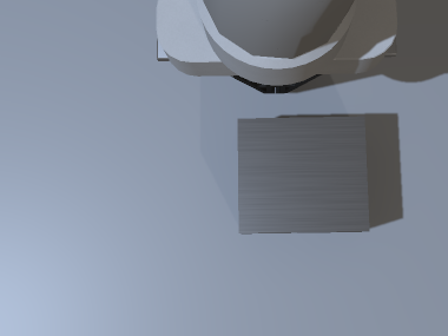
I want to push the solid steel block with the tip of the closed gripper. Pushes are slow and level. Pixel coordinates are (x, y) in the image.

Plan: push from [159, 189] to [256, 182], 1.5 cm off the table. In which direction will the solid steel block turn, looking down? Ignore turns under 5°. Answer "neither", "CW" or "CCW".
neither

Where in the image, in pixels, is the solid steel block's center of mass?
[300, 177]

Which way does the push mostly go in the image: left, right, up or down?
right
